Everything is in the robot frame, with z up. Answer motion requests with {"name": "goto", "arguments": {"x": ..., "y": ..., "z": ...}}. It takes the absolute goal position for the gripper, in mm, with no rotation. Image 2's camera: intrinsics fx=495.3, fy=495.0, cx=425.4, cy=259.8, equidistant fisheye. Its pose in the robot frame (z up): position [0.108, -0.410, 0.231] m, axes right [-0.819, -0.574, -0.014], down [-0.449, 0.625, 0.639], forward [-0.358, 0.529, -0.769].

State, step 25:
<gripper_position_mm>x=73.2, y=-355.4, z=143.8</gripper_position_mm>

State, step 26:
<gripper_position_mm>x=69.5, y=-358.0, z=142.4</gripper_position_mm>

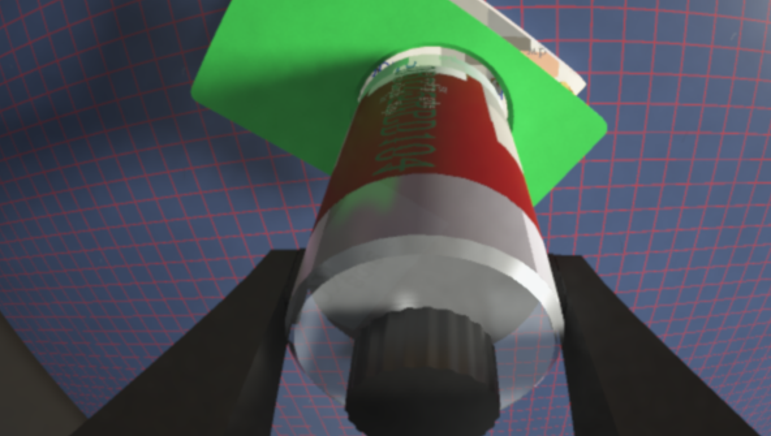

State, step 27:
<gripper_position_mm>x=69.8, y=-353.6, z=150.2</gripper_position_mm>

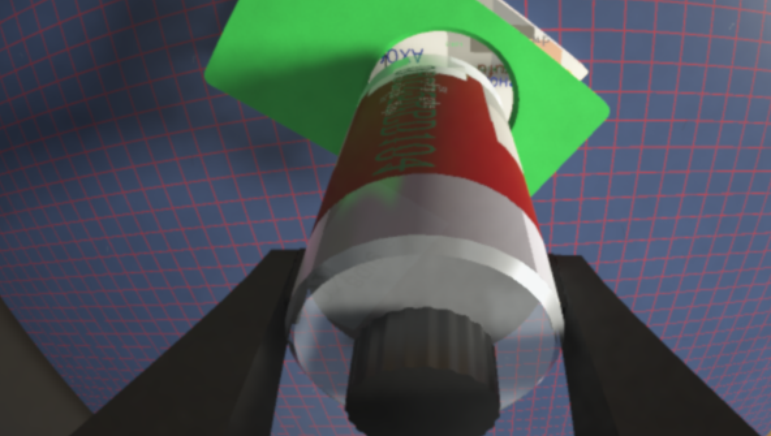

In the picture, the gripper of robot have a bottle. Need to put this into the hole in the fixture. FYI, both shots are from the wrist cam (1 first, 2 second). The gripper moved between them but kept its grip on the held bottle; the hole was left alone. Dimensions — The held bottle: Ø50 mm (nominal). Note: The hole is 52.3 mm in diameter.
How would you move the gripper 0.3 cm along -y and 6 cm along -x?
{"name": "goto", "arguments": {"x": 9.8, "y": -356.6, "z": 150.2}}
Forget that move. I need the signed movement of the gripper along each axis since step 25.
x=-3.4, y=1.8, z=6.4
